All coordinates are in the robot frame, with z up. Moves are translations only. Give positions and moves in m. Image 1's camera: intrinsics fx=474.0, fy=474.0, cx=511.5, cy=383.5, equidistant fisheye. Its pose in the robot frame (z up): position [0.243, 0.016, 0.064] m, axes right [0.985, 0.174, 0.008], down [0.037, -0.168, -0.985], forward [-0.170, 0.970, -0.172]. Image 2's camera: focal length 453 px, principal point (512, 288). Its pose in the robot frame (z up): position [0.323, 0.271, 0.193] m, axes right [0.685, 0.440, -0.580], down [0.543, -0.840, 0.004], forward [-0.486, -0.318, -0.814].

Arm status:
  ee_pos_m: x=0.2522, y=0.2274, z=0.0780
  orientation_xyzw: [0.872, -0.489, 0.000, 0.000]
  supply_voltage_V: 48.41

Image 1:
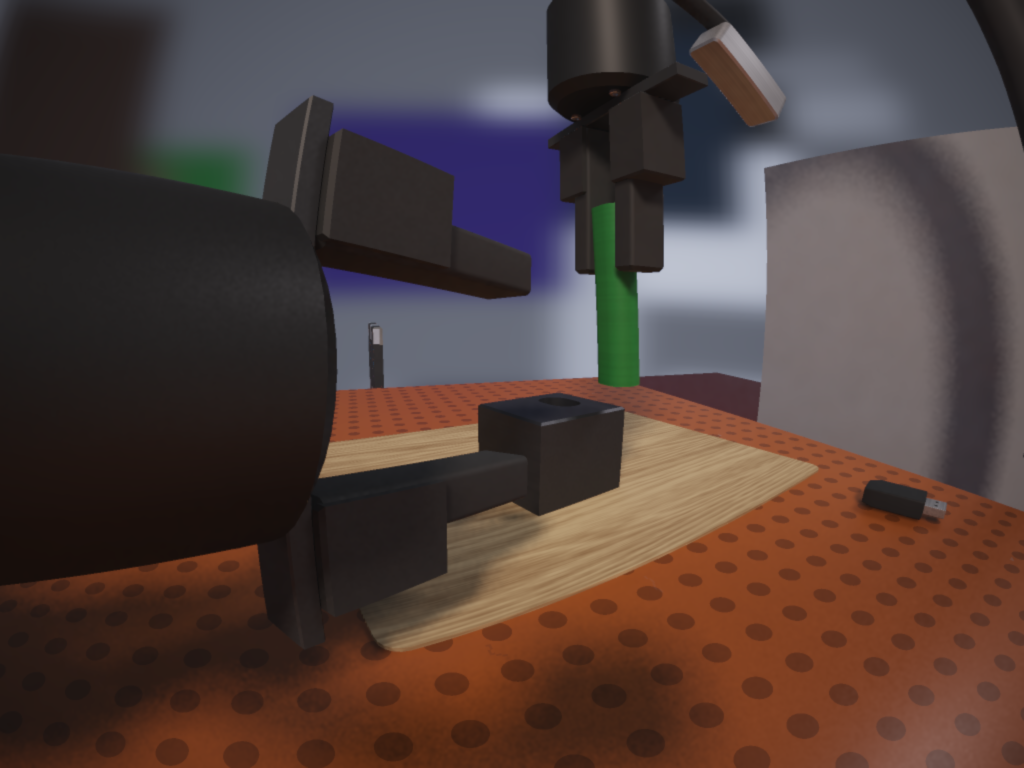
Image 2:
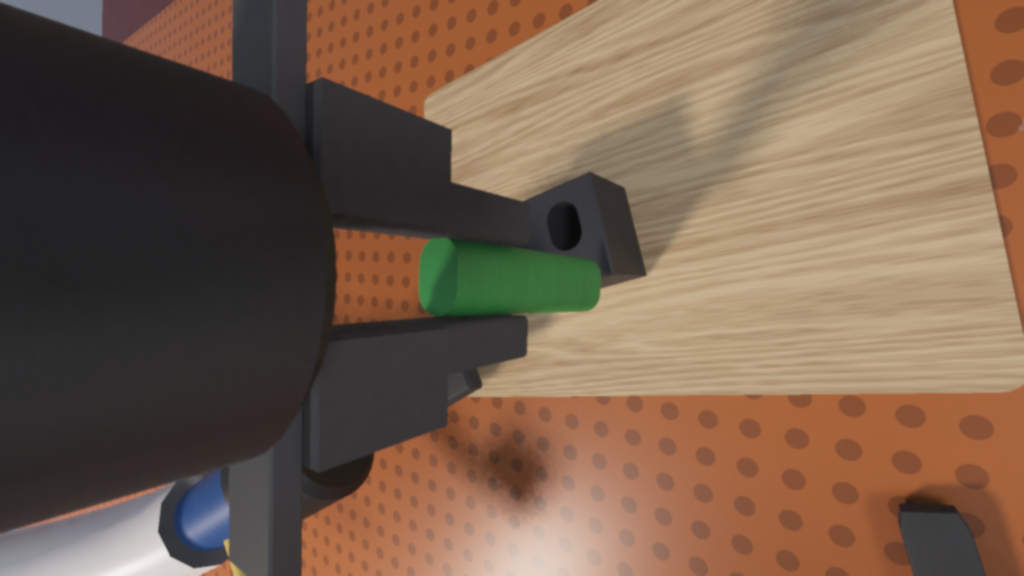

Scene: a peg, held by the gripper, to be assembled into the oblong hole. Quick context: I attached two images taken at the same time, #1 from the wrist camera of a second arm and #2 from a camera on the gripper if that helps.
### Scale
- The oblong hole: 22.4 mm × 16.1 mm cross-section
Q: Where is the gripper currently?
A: x=0.2522, y=0.2274, z=0.0780
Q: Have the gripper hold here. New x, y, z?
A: x=0.2522, y=0.2274, z=0.0780
